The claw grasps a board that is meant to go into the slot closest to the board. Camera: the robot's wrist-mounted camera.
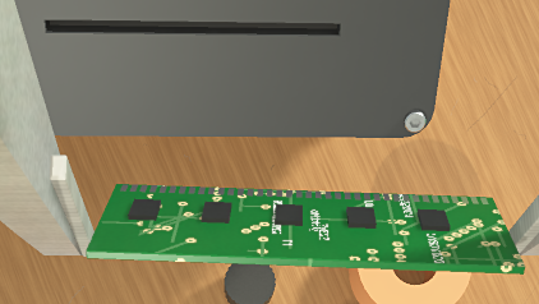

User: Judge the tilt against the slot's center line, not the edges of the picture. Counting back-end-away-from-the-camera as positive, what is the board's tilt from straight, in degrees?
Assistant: -4 degrees

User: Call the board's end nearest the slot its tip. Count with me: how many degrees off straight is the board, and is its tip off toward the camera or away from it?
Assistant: 4 degrees, away from the camera.

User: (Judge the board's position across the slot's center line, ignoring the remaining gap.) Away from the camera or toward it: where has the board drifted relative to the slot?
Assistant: Away from it

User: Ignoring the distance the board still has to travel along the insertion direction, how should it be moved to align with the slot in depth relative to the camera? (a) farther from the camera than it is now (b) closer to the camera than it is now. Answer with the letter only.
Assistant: b

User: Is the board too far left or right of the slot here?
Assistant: right

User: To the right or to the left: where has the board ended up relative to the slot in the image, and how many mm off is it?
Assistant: To the right, 23 mm

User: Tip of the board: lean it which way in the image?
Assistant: Left
